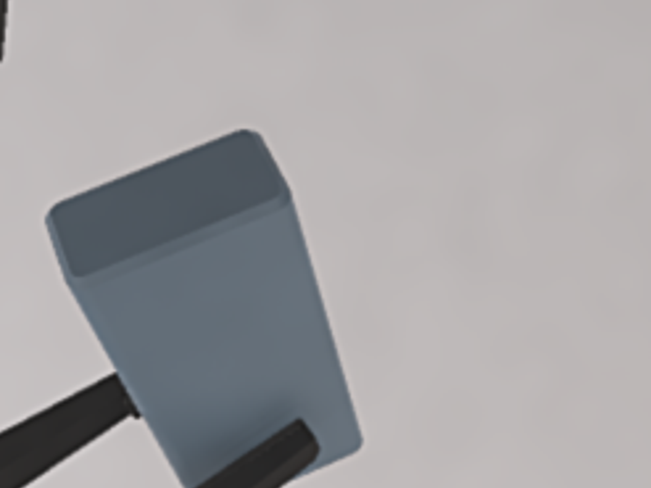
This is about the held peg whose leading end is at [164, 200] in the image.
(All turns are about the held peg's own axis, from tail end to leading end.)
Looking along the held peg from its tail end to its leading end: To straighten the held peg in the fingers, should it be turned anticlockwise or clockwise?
Clockwise

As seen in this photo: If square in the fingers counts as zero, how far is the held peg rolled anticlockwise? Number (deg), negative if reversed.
-11

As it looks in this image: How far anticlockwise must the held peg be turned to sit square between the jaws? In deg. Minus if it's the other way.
11
